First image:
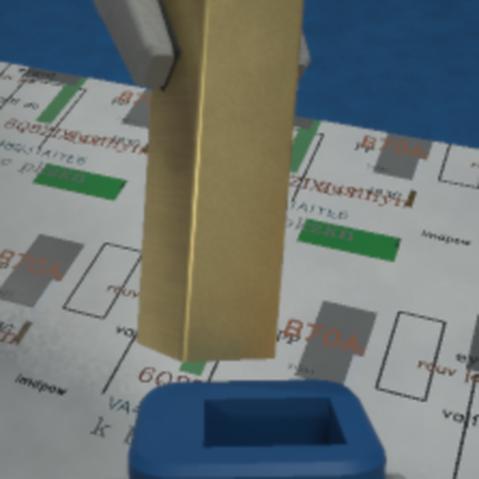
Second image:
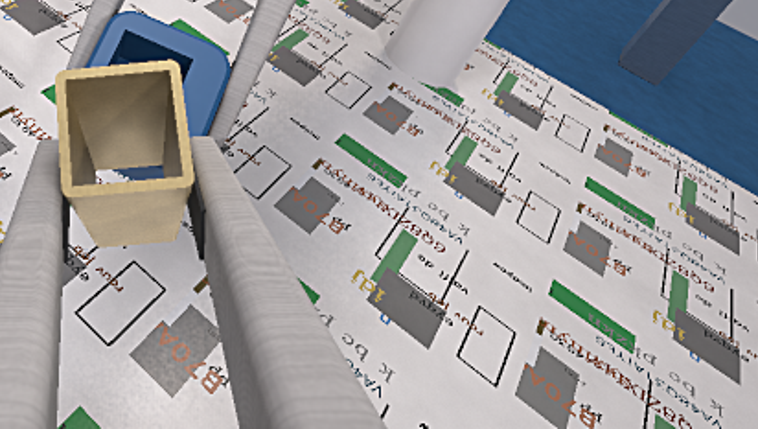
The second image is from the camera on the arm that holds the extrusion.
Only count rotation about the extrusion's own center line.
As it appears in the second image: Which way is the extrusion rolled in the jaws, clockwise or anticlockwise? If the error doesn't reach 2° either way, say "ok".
Anticlockwise
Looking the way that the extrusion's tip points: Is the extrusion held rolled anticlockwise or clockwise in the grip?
Anticlockwise
